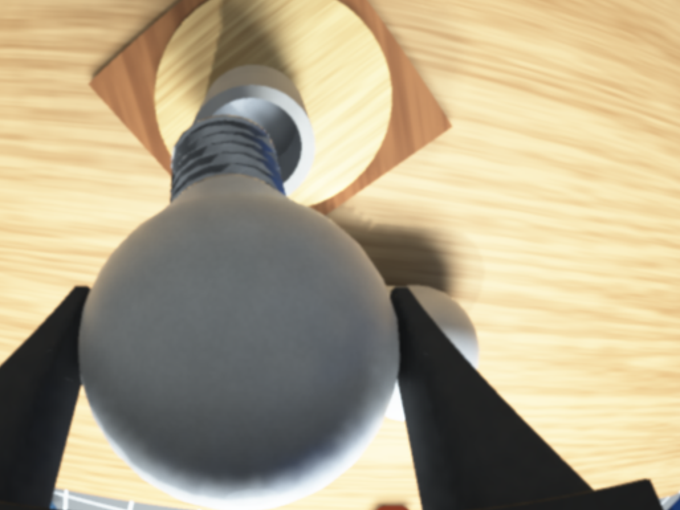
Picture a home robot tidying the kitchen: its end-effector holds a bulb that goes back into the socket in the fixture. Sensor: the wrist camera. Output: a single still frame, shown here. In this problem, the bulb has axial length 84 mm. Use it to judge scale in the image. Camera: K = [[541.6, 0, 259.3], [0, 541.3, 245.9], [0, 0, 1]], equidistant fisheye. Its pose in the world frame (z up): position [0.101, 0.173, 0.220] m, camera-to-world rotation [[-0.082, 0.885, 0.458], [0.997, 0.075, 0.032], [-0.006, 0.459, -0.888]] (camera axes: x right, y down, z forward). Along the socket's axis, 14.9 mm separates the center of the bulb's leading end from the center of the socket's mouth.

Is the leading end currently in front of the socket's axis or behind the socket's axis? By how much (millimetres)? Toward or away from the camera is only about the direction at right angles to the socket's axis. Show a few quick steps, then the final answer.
Leading end at (224, 157), socket at (251, 147)
Gap along the axis ≈ 14.9 mm
Pushed straight in, it lands at (228, 140)
Its miss has a component of 3.6 px toward the viewer
Scale that way ≈ 3.52 px/mm
Offset = 3.6 / 3.52 = 1.0 mm
Final answer: 1.0 mm in front
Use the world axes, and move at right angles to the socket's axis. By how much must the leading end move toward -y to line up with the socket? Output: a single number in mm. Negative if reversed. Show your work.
Move to the right ≈ 6.5 mm, along [0.07, 1.00, 0.00]
Move away from the viewer ≈ 1.0 mm, along [1.00, -0.07, 0.00]
y: 6.5 × 1.0 + 1.0 × -0.07 = 6.4 mm
Final answer: -6.4
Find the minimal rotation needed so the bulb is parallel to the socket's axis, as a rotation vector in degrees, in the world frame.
[7, -15, 0]
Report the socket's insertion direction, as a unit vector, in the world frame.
[0.00, 0.00, -1.00]
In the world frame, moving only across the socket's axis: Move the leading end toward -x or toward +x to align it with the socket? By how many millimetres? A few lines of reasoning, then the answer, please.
Move to the right ≈ 6.5 mm, along [0.07, 1.00, 0.00]
Move away from the viewer ≈ 1.0 mm, along [1.00, -0.07, 0.00]
x: 6.5 × 0.07 + 1.0 × 1.0 = 1.5 mm
Final answer: 1.5 mm +x
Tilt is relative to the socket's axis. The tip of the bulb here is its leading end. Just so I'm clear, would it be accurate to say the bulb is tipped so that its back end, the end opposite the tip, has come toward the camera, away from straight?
No
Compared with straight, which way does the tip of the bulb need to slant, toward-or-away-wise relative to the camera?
Away from the camera
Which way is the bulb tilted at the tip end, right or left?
Left
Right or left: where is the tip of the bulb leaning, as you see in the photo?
left
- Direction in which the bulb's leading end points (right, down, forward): [-0.09, -0.68, 0.73]
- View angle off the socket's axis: 17°
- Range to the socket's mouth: 14.7 cm
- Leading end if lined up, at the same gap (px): (250, 165)
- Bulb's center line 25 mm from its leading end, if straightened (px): (216, 196)
